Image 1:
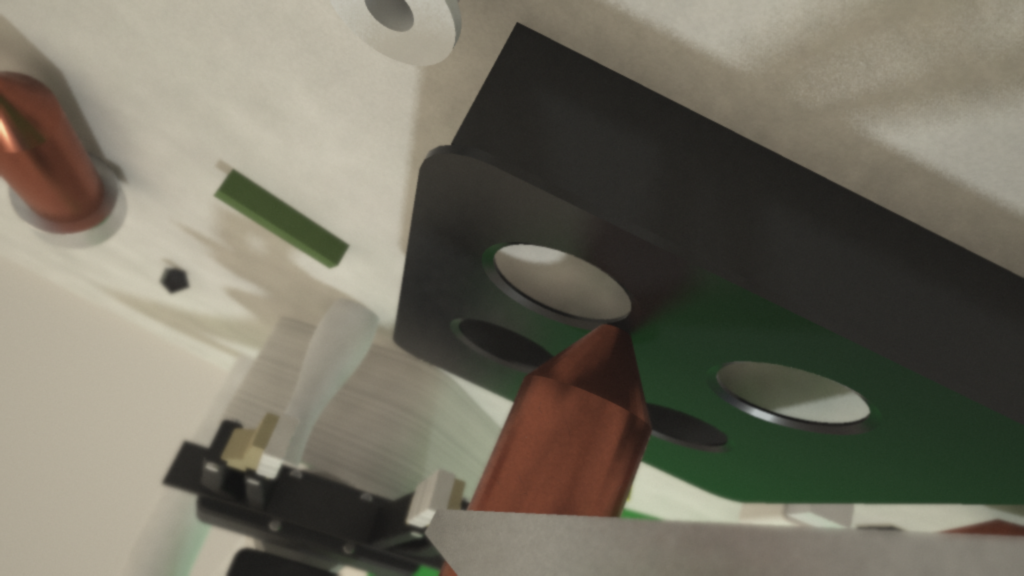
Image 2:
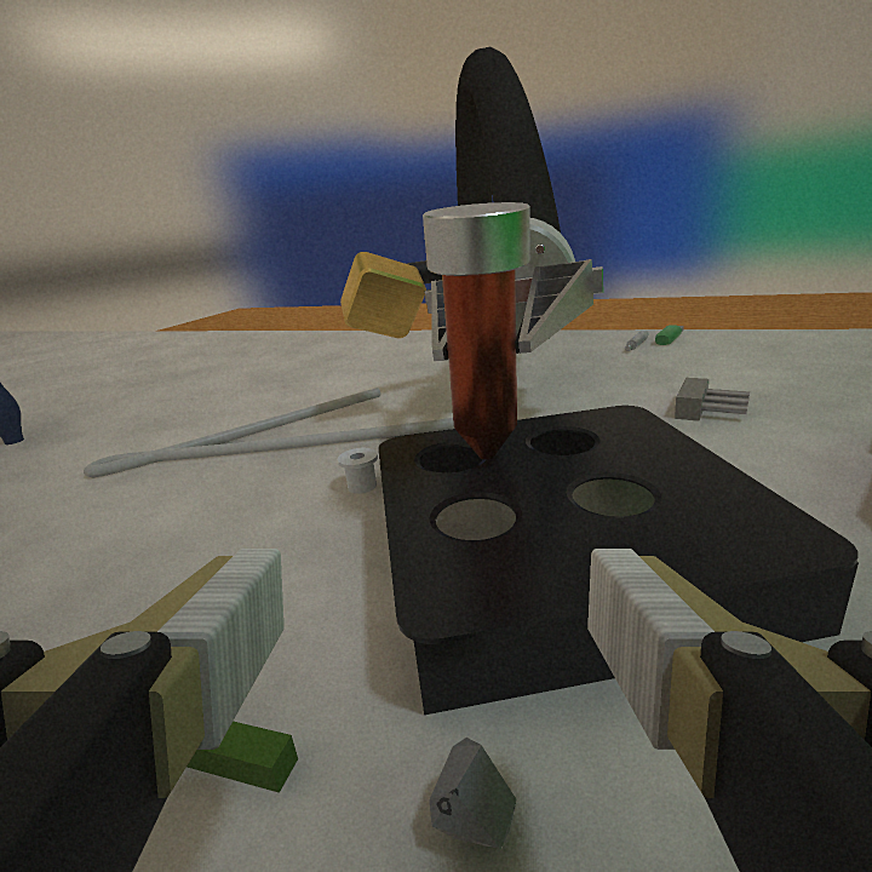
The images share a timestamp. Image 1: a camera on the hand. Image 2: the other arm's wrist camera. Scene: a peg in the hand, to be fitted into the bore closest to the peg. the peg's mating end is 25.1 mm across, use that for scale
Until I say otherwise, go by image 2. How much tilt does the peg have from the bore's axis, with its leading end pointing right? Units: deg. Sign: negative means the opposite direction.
-1
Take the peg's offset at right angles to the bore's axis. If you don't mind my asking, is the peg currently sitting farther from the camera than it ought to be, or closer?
closer
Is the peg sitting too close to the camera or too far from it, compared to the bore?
Too close
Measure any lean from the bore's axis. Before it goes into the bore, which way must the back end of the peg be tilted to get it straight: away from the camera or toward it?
The back end must be tilted 5° away from the camera.
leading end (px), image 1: [615, 332]
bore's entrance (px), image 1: [558, 290]
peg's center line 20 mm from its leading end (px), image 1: [576, 429]
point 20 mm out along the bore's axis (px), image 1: [517, 389]
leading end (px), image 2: [486, 455]
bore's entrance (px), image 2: [451, 456]
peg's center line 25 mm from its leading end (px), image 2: [484, 399]
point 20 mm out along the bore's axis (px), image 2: [447, 411]
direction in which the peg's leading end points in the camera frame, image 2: [0.08, 0.88, 0.47]
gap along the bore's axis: 0 mm
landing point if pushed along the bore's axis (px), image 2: [486, 456]
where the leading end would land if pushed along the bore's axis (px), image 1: [616, 330]
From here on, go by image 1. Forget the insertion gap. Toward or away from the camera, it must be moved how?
Toward the camera
